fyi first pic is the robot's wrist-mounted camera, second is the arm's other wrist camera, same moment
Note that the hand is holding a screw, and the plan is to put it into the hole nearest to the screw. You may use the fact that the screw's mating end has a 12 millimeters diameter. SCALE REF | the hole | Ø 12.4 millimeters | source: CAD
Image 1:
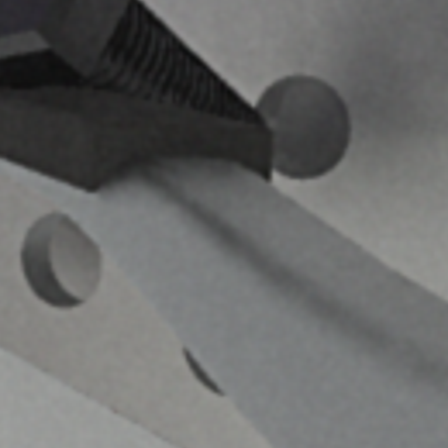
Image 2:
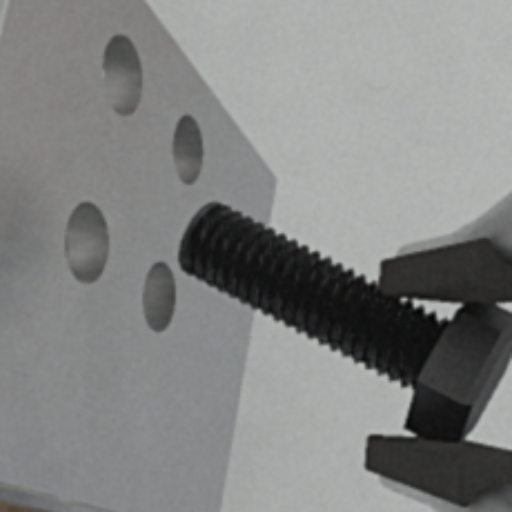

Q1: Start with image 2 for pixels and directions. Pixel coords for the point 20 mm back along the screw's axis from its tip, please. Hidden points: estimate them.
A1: (315, 296)

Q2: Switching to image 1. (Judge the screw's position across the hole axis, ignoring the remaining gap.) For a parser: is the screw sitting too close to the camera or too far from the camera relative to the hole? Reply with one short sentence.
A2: It is too far from the camera.

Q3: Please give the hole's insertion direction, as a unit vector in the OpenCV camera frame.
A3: [0.59, 0.03, 0.81]

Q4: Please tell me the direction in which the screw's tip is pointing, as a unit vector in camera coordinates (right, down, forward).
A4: [0.54, 0.42, 0.73]

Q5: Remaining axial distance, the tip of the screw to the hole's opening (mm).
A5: 18 mm

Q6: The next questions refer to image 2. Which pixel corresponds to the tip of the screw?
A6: (200, 236)

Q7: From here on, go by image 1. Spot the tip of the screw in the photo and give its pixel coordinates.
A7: (220, 149)

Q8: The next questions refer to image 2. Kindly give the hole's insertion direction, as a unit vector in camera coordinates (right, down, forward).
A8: [-0.96, -0.08, 0.26]

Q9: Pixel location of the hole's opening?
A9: (87, 243)

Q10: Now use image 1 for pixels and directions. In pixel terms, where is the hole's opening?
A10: (300, 127)

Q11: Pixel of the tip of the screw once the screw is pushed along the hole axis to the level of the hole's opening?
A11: (287, 142)

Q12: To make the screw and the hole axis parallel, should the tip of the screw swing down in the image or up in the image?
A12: up

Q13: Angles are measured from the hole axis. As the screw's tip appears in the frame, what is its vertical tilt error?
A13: Tip tilted down

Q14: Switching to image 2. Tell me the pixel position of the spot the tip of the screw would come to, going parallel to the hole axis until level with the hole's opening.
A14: (93, 231)

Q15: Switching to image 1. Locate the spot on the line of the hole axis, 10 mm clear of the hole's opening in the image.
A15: (263, 130)

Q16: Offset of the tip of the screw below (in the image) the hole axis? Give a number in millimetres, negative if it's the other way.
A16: +2

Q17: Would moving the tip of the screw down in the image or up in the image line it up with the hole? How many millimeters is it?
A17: 2 mm up

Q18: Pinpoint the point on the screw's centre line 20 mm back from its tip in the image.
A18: (138, 79)

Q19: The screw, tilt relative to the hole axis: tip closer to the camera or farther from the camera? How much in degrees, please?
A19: 3.5 degrees farther

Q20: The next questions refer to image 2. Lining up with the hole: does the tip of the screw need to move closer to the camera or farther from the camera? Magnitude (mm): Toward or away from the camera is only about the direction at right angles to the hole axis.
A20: 2 mm closer

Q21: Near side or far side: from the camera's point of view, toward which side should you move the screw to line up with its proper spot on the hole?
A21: Near side
